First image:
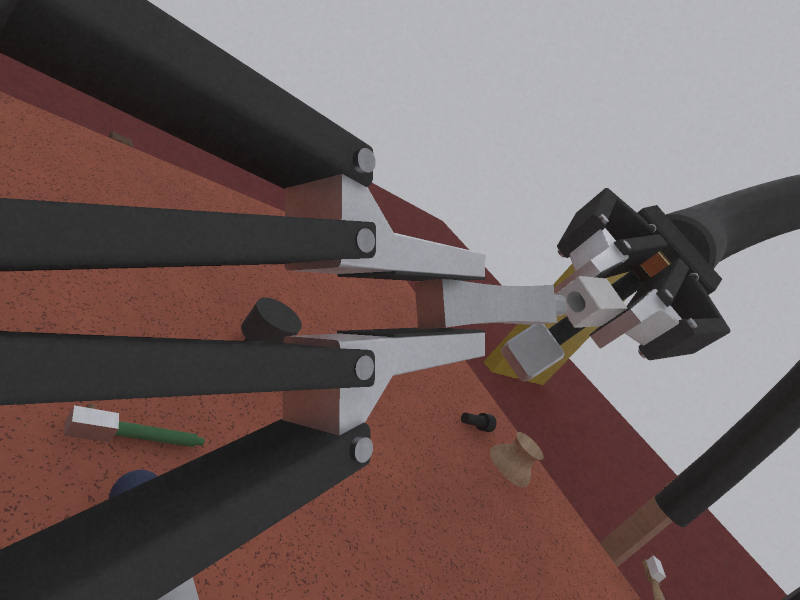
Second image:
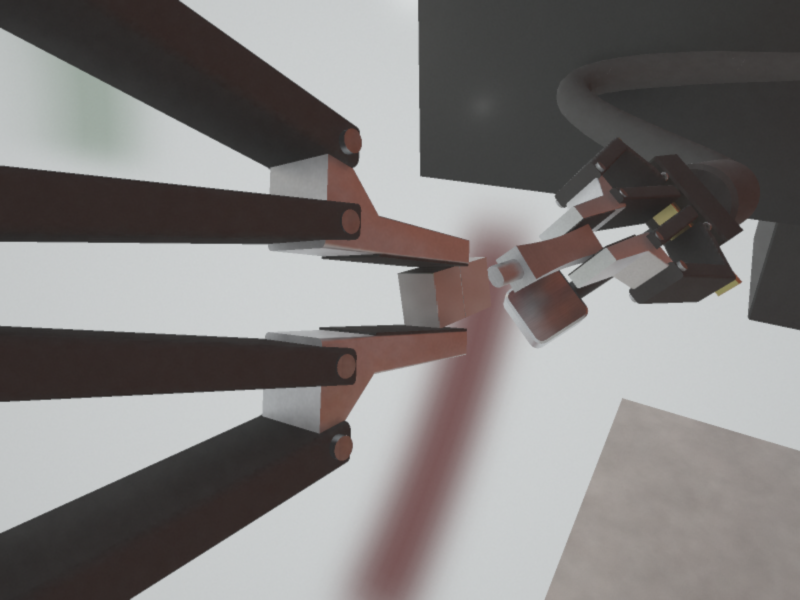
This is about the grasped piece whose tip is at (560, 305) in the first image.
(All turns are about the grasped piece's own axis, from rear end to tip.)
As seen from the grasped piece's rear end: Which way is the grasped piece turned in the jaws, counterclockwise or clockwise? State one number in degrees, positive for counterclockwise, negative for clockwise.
6
